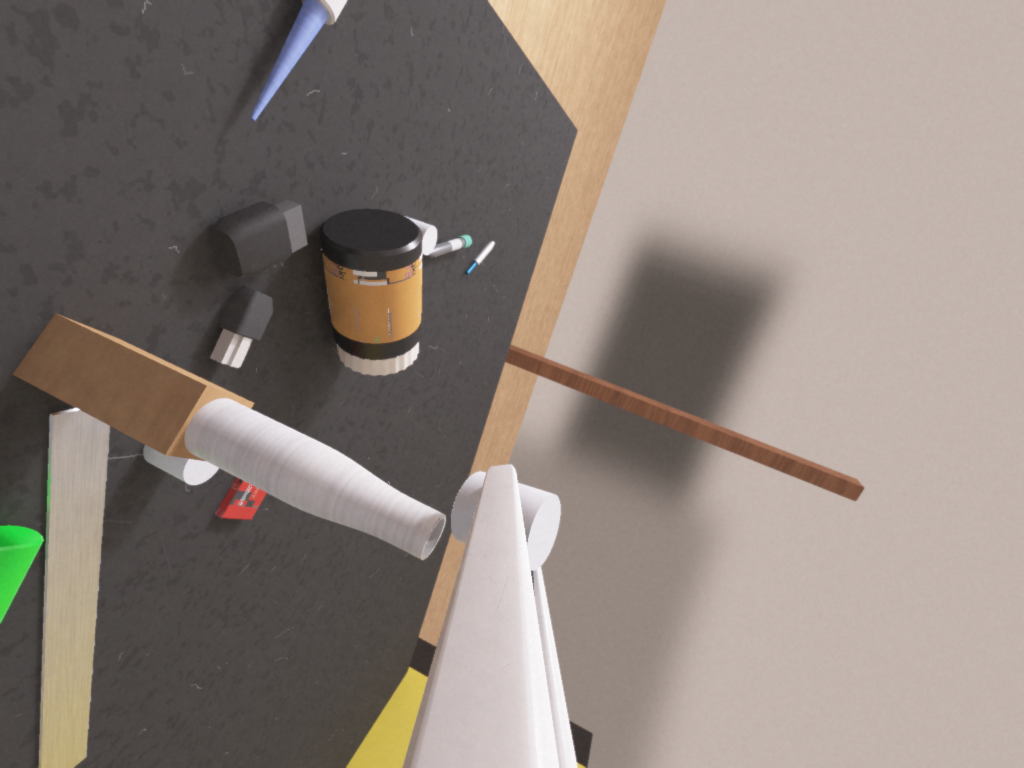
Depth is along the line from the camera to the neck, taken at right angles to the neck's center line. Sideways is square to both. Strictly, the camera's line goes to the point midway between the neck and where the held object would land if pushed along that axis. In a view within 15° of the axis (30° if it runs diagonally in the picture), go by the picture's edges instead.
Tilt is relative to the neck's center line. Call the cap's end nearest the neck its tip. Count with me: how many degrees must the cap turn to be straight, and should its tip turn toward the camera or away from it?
18 degrees, toward the camera.
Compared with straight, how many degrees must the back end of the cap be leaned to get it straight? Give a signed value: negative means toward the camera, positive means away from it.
+18°
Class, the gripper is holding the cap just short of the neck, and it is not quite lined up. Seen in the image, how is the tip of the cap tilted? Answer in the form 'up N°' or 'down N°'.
down 4°
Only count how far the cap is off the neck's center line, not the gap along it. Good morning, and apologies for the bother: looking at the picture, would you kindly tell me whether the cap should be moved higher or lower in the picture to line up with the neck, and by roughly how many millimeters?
Lower, by 11.9 mm
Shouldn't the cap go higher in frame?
No
